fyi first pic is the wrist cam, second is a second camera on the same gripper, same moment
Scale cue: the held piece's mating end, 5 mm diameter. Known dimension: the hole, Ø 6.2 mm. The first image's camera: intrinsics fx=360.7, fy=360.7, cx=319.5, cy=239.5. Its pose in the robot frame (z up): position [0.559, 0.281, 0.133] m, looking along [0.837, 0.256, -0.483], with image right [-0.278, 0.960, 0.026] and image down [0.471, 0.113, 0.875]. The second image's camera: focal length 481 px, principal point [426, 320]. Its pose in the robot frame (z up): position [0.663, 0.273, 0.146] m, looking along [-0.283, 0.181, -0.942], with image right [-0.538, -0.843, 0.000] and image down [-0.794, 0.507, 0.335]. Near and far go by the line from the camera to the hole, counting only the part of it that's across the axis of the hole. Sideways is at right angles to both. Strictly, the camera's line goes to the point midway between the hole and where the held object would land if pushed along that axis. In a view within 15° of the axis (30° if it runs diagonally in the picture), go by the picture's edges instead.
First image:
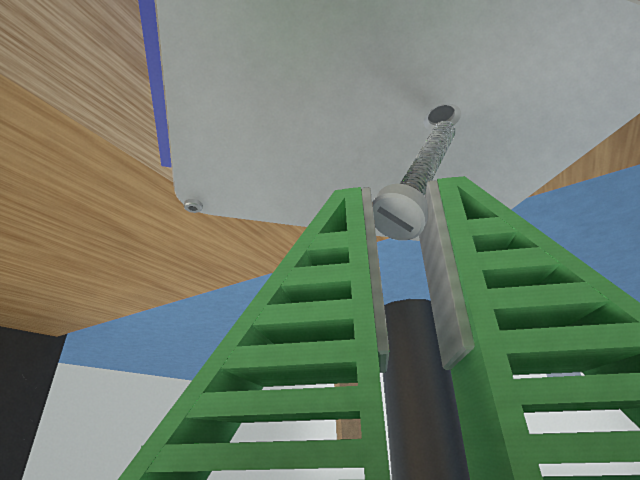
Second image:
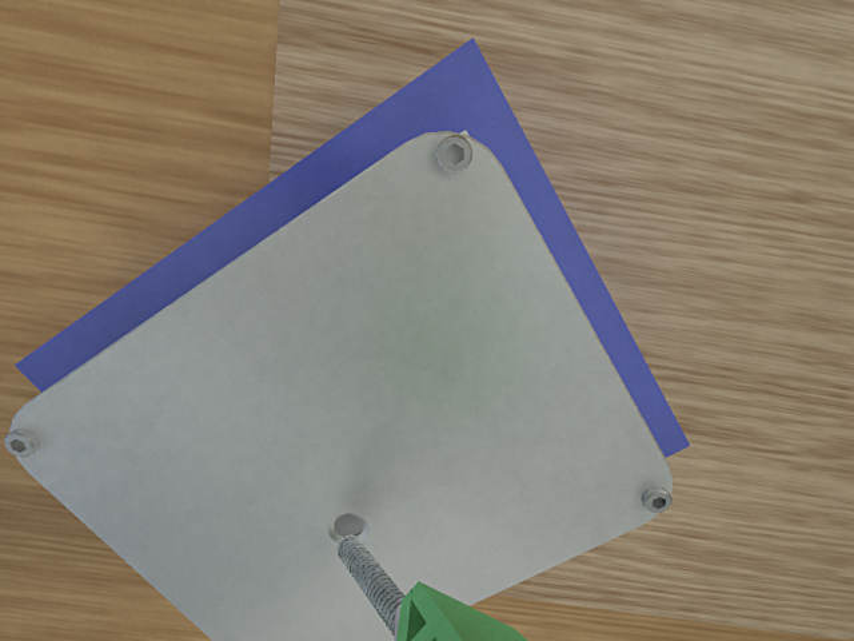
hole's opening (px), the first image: [442, 118]
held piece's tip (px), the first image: [444, 130]
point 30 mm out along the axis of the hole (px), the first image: [471, 227]
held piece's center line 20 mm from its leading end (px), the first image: [421, 172]
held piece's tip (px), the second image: [347, 546]
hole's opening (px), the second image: [348, 529]
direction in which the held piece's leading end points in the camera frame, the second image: [-0.52, -0.12, 0.84]
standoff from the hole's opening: 4.5 mm
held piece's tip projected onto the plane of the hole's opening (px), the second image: [351, 529]
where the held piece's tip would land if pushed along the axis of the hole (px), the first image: [441, 116]

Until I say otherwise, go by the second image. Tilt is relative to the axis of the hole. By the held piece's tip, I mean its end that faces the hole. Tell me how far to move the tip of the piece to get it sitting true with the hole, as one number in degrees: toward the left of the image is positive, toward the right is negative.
-28°

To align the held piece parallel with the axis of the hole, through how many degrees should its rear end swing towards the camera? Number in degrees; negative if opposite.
-18

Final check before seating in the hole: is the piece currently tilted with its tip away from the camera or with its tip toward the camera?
It is tilted with its tip 18° away from the camera.

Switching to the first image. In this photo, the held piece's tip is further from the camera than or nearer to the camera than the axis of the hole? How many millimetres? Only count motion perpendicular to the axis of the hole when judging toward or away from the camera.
0.6 mm nearer

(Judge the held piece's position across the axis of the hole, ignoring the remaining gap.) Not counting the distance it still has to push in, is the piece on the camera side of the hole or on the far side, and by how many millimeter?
On the camera side, 0.6 mm.

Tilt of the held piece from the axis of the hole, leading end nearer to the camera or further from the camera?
further

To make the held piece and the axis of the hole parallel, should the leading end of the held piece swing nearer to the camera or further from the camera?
nearer
